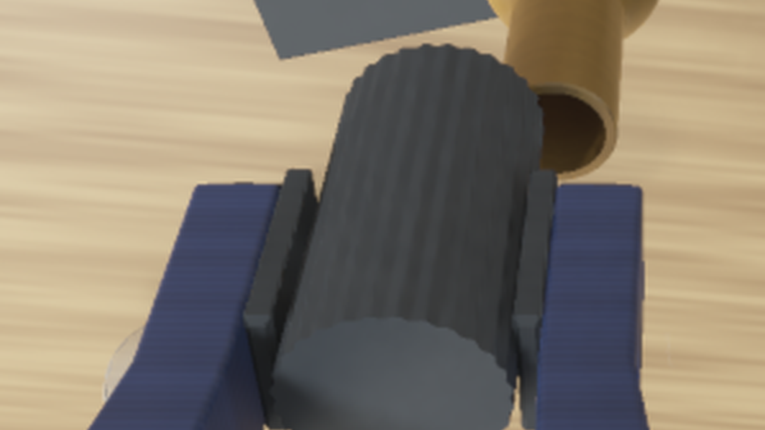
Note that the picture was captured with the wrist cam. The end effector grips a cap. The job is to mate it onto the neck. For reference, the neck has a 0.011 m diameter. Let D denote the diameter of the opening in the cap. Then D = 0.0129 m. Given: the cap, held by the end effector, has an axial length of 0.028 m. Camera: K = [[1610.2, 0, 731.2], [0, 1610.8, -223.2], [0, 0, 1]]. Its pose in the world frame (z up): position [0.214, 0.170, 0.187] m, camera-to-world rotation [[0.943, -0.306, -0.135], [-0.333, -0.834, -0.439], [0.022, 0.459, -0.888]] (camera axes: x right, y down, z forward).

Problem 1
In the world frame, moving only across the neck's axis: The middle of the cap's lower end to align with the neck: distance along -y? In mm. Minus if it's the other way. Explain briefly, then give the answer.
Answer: Move right ≈ 9.6 mm, along [0.86, -0.51, 0.00]
Move to the far side ≈ 0.4 mm, along [-0.51, -0.86, 0.00]
y: 9.6 × -0.51 + 0.4 × -0.86 = -5.2 mm
=> 5.2
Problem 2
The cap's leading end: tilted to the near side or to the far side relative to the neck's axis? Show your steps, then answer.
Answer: If it were straight, the cap would be seen about 40° from end-on
It's seen about 44° from end-on
Its back end leans 44 - 40 = 4° to the far side, so its leading end points to the near side
=> near side
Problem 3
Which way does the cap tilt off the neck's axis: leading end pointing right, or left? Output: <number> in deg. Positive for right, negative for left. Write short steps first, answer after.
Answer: Leading end at (443, 120)
20 mm back along its center line: (410, 305)
If it were straight, that would be at (407, 293)
The difference has a component of 4.4 px right
At about 13.44 px/mm, that's 4.4 / 13.44 = 0.3 mm
Its back end leans asin(0.3 / 20) = 1° that way, so its leading end points left
=> -1
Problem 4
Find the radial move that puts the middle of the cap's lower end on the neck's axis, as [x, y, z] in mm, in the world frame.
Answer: [8.1, -5.2, 0.0]
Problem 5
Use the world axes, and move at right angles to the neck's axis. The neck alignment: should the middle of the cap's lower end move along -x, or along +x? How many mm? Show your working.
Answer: Move right ≈ 9.6 mm, along [0.86, -0.51, 0.00]
Move to the far side ≈ 0.4 mm, along [-0.51, -0.86, 0.00]
x: 9.6 × 0.86 + 0.4 × -0.51 = 8.1 mm
=> 8.1 mm +x
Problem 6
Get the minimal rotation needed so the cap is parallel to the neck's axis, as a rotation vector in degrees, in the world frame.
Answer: [-4, 1, 0]
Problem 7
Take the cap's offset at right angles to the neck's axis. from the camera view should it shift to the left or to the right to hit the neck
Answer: to the right
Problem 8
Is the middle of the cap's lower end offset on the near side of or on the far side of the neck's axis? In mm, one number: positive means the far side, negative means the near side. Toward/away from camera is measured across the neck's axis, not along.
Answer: -0.4
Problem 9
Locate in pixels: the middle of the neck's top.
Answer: (554, 133)
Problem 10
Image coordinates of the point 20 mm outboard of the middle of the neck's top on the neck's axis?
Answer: (535, 306)
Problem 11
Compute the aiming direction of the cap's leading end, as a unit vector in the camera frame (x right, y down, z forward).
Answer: [-0.03, -0.51, 0.86]
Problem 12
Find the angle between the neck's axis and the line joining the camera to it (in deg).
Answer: 40
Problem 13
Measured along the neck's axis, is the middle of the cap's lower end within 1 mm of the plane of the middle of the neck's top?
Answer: yes
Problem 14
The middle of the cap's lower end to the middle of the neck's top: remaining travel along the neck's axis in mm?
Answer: 0.7 mm
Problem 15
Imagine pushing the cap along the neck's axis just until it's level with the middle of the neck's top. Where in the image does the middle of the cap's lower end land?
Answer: (444, 115)
